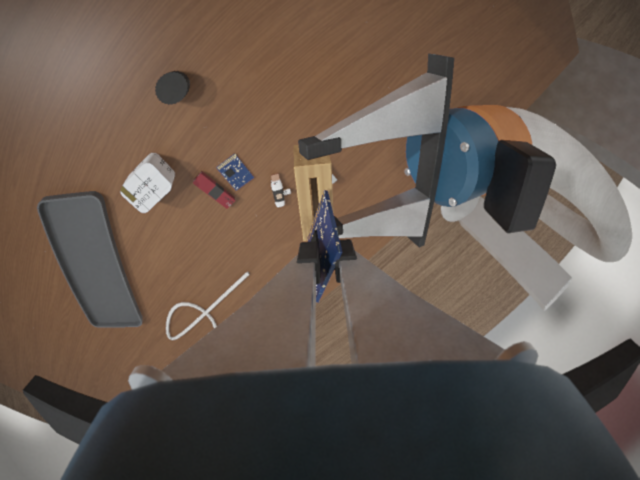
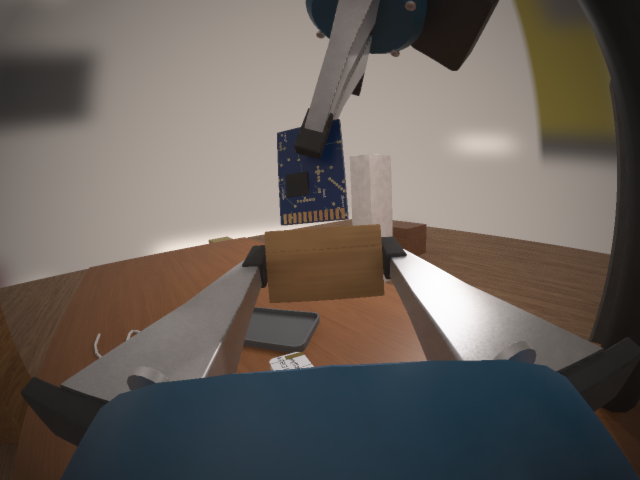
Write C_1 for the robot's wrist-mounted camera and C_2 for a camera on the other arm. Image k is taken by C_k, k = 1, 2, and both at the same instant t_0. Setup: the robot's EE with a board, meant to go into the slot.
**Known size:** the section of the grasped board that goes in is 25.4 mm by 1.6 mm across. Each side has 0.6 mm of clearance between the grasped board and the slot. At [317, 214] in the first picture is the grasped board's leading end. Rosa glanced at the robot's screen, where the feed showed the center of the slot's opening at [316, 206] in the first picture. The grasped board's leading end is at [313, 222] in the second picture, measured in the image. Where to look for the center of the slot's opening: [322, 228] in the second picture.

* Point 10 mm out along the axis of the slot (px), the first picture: [318, 219]
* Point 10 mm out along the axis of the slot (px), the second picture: [320, 200]
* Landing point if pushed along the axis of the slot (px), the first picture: [316, 211]

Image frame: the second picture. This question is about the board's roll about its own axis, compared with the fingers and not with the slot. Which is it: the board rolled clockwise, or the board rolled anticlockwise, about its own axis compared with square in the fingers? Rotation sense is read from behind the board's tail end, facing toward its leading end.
Clockwise
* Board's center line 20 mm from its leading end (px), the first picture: [321, 246]

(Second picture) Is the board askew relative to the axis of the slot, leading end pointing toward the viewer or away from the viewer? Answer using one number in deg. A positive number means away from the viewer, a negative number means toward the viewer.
0
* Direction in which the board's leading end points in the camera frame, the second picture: [0.07, 1.00, 0.00]
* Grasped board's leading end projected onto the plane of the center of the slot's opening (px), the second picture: [313, 229]
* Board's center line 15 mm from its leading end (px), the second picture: [310, 181]

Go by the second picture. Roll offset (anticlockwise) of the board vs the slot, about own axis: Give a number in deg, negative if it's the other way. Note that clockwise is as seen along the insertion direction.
-20

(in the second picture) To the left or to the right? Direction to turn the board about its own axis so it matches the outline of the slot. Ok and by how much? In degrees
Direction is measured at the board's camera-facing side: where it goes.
Right, 20°
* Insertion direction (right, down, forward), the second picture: [0.07, 1.00, -0.01]
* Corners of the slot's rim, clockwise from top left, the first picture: [310, 178], [317, 178], [321, 229], [315, 230]

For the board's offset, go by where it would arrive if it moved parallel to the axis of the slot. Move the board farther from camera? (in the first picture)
No

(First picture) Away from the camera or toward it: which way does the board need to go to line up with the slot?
toward
